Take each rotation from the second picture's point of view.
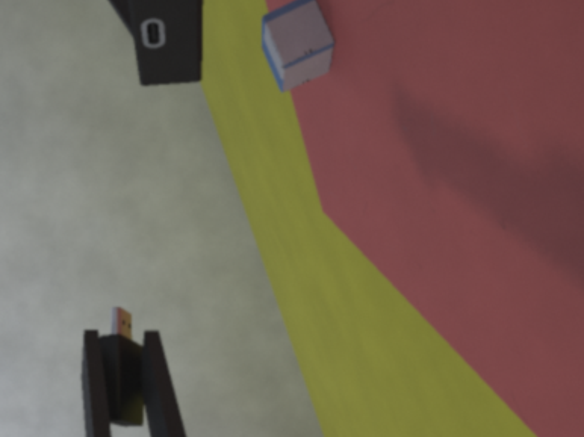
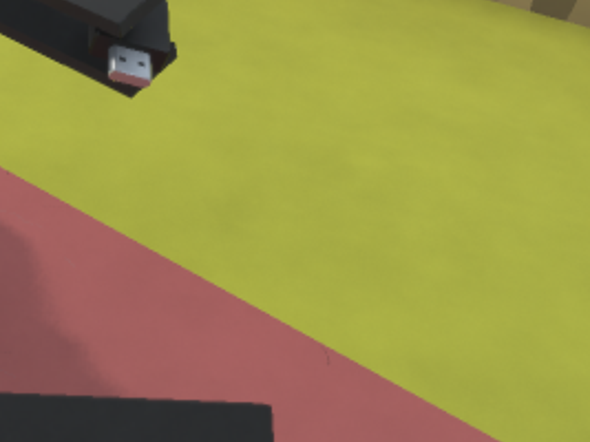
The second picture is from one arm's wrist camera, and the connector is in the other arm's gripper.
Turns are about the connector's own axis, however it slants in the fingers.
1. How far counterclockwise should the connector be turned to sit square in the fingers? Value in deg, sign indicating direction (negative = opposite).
29
